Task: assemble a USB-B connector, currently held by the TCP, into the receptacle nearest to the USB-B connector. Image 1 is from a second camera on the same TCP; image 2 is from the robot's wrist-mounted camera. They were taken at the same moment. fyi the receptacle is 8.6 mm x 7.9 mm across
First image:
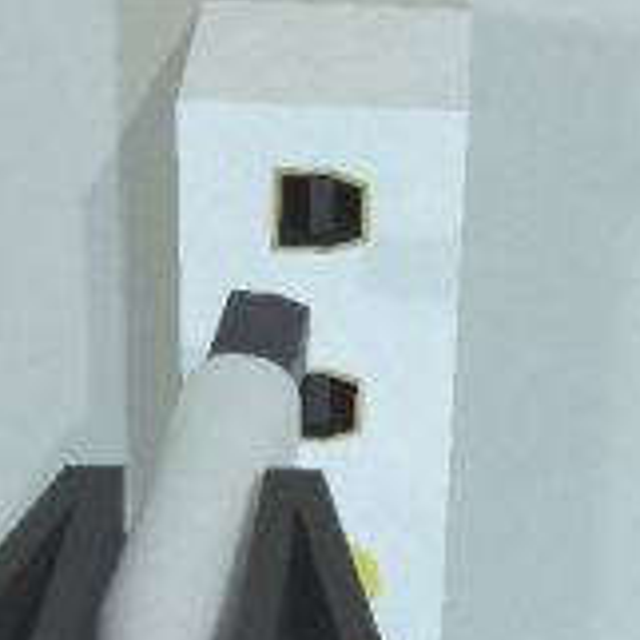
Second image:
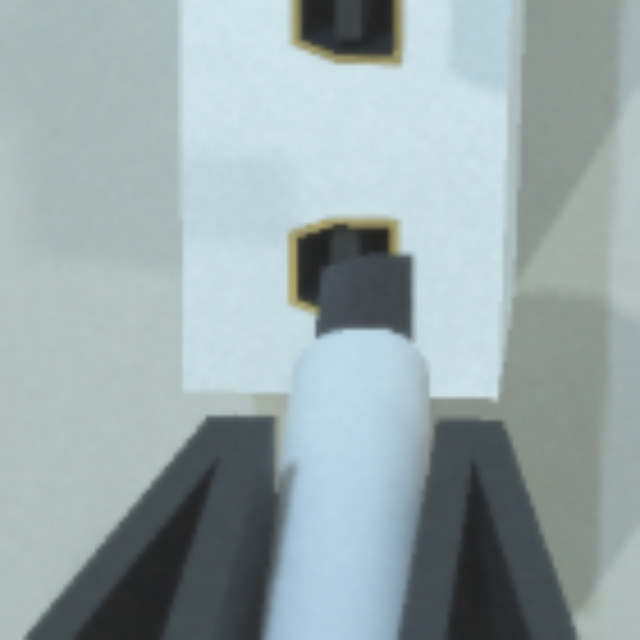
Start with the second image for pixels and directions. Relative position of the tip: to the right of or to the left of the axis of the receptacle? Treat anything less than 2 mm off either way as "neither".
Right
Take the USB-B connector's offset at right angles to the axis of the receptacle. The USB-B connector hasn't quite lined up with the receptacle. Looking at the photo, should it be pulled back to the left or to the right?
It should be pulled back to the left.
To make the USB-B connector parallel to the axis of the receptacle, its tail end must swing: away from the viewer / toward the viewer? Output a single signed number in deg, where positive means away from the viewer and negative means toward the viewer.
-4
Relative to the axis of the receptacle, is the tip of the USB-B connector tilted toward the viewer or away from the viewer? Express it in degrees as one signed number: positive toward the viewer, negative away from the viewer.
4
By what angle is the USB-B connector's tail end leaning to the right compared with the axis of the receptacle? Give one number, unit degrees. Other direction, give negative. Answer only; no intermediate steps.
6
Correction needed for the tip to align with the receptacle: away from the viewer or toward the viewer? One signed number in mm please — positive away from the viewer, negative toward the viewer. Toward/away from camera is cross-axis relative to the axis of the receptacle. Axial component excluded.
5
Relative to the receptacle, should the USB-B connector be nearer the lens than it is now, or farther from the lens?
Farther
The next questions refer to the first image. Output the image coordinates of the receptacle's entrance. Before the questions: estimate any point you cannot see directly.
(320, 211)
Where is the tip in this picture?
(270, 327)
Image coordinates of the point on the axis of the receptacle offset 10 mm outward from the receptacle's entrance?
(310, 280)
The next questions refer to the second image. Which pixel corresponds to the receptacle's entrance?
(343, 269)
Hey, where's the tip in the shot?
(368, 294)
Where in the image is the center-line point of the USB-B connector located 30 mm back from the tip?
(347, 570)
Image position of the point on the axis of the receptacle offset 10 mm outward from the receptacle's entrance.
(325, 337)
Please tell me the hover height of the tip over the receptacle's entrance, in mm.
11 mm
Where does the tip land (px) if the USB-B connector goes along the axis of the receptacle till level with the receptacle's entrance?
(386, 221)
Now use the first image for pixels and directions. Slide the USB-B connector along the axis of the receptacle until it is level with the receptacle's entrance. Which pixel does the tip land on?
(282, 249)
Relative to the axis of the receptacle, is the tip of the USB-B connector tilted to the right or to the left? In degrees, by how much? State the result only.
Right, 6 degrees
